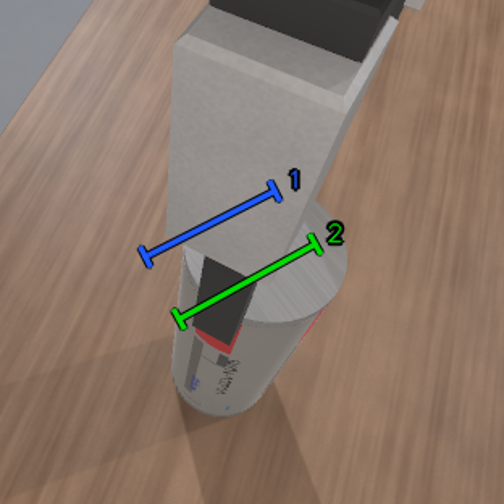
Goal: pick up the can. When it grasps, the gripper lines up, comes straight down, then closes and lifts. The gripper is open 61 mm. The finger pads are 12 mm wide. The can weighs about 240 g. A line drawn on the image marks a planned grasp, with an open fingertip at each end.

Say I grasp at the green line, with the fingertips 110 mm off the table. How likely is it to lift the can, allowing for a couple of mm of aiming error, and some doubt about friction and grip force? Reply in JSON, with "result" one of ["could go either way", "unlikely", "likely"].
{"result": "likely"}
